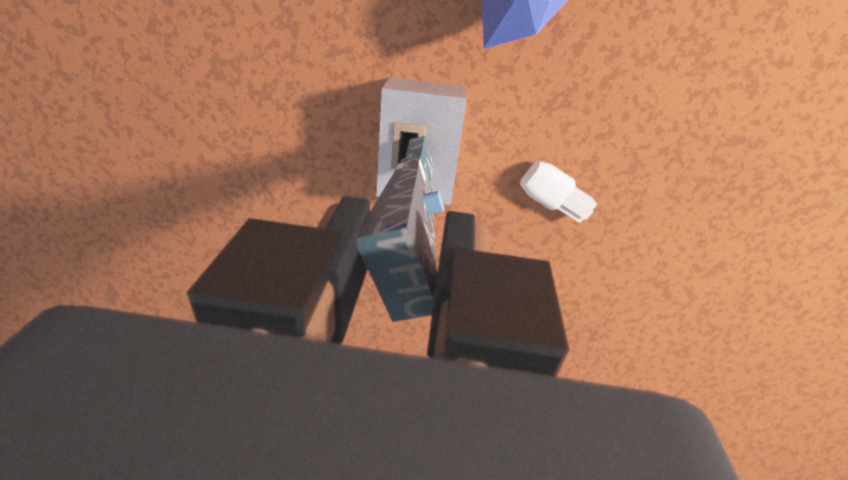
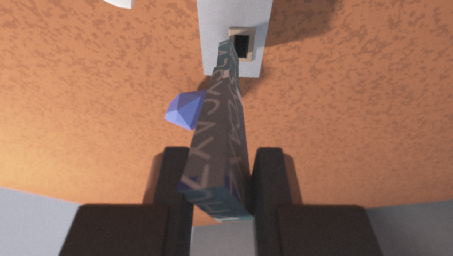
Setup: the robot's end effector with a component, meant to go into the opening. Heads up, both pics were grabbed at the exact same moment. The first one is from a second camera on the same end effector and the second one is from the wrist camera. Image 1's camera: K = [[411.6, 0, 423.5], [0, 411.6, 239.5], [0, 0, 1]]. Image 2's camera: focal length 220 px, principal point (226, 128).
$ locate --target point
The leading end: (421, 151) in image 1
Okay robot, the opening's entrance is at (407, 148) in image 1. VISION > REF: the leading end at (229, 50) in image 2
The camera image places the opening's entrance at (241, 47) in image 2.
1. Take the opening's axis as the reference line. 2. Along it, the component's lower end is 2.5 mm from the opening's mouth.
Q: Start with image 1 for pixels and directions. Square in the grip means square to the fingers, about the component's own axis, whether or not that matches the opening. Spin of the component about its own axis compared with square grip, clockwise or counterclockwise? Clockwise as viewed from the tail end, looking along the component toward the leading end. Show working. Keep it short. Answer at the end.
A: Across its leading end, its midline runs from (415, 152) to (428, 149)
Square in the fingers, that would run from (414, 150) to (429, 152)
So it's rolled about 22° counterclockwise
Answer: Counterclockwise

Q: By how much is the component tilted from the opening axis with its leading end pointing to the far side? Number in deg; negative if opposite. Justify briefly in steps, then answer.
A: Leading end at (421, 151)
50 mm back along its center line: (409, 219)
If it were straight, that would be at (413, 206)
The difference has a component of 13.4 px to the far side
At about 3.09 px/mm, that's 13.4 / 3.09 = 4.3 mm
Its tail end leans asin(4.3 / 50) = 5° that way, so its leading end points to the near side
Answer: -5

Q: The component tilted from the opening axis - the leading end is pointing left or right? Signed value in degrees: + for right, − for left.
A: 0

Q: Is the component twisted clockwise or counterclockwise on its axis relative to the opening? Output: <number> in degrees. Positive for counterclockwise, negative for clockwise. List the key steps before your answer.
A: Across its leading end, its midline runs from (415, 152) to (428, 149)
Matched to the opening, that would run from (414, 150) to (429, 152)
So it's rolled about 22° counterclockwise
Answer: +22
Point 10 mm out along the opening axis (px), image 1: (405, 156)
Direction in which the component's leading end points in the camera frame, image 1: [0.07, -0.57, 0.82]
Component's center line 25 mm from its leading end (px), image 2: (227, 84)
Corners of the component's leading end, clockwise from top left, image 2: (219, 42), (230, 38), (238, 58), (228, 61)
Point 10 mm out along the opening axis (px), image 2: (240, 60)
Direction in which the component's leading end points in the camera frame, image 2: [0.04, -0.79, 0.62]
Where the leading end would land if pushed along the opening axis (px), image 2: (229, 47)
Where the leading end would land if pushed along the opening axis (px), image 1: (422, 149)
